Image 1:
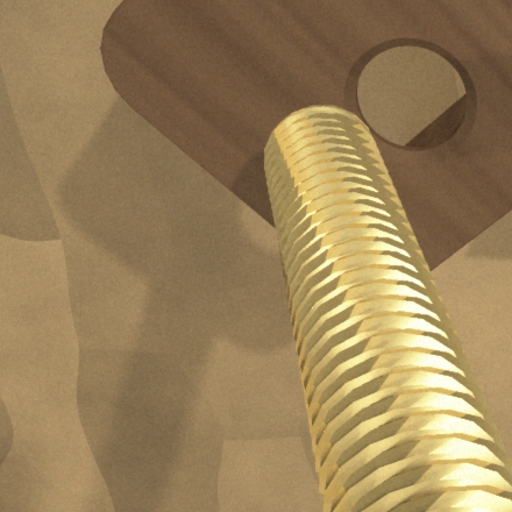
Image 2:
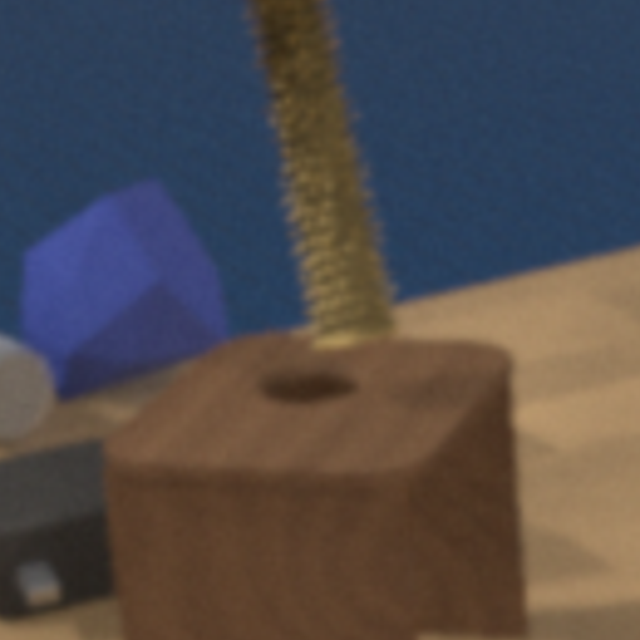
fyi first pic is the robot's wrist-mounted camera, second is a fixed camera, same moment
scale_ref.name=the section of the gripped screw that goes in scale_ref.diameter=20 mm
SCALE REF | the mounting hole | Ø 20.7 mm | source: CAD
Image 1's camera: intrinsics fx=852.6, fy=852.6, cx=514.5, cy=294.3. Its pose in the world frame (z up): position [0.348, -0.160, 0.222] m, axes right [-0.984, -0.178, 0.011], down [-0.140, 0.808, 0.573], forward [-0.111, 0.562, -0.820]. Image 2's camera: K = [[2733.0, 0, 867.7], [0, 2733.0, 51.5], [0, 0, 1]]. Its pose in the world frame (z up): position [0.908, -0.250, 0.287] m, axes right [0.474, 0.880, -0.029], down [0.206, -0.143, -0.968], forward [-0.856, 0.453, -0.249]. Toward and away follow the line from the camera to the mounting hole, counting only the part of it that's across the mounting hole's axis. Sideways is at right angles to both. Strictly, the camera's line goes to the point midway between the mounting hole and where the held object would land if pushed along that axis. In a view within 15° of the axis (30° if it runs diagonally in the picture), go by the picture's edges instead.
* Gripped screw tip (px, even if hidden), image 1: [321, 155]
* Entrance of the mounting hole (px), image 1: [410, 103]
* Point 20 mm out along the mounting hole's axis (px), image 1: [400, 150]
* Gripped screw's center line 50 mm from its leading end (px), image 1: [369, 319]
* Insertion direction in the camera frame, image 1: [-0.01, -0.57, 0.82]
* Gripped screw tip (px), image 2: [358, 340]
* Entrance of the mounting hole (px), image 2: [312, 382]
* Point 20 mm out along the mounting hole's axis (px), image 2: [304, 296]
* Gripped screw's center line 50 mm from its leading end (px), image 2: [310, 112]
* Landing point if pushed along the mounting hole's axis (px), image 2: [362, 396]
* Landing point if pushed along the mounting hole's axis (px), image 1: [333, 126]
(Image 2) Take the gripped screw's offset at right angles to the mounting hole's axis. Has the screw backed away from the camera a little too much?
No
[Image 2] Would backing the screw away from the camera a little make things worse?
No
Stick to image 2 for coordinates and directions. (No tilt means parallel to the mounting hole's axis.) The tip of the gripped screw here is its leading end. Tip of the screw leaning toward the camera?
Yes
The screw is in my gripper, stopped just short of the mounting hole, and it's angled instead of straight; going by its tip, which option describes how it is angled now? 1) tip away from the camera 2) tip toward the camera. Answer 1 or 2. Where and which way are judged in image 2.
2
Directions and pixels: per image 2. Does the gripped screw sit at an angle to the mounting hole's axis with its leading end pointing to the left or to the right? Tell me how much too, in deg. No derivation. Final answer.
Right, 7°
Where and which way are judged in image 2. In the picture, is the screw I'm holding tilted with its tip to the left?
No
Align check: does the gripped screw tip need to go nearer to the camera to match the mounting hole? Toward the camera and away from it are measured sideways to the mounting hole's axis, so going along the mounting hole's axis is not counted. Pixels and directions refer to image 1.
Yes
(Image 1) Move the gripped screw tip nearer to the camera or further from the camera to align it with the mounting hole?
Nearer
